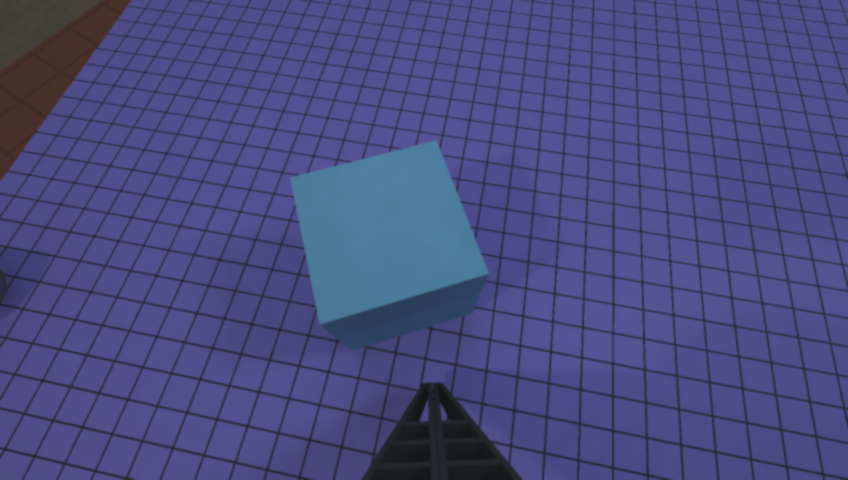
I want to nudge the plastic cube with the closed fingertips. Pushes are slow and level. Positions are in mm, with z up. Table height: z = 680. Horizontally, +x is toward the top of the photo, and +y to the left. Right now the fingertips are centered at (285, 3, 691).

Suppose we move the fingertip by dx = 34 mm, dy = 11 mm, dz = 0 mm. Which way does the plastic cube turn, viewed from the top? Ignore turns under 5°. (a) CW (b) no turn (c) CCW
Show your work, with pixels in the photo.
The push goes from (432, 390) to (403, 295).
In the photo, it goes mostly up.
The center of mass is at (390, 253). Projected to the push's height, it's at (393, 266).
The push's line passes through the center of mass.
Pushing up, through the center of mass, slides it with almost no turn.
Answer: b

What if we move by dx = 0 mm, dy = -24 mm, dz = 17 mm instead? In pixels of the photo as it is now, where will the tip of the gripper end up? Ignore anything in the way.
(511, 388)
